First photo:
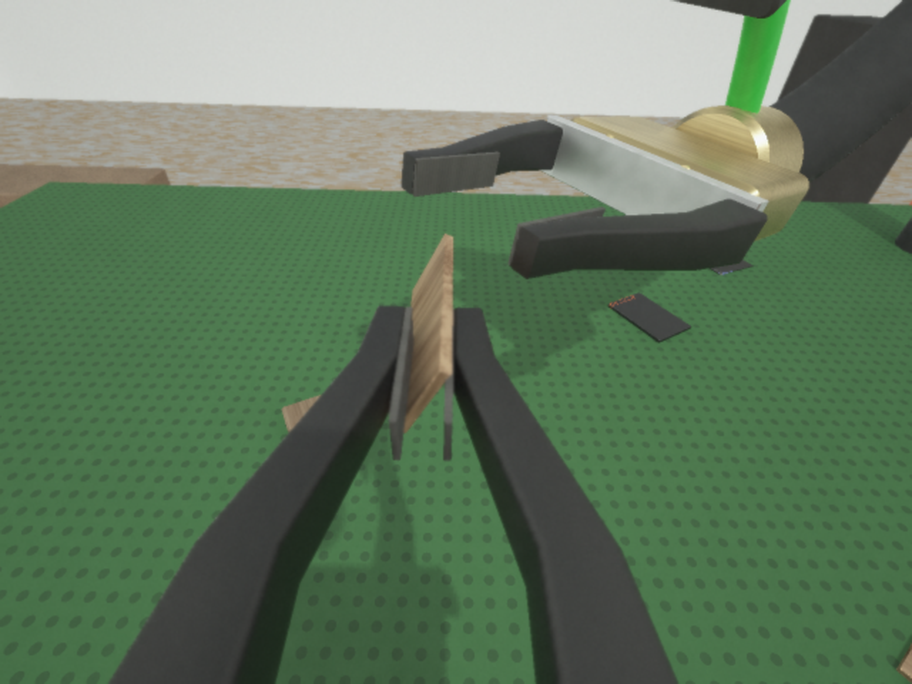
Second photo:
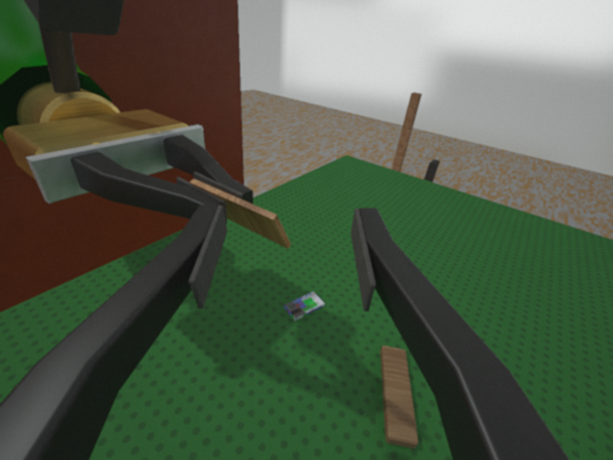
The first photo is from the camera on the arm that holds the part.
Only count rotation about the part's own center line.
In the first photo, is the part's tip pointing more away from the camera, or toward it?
Away
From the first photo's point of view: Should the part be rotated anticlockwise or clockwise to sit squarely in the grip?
Anticlockwise
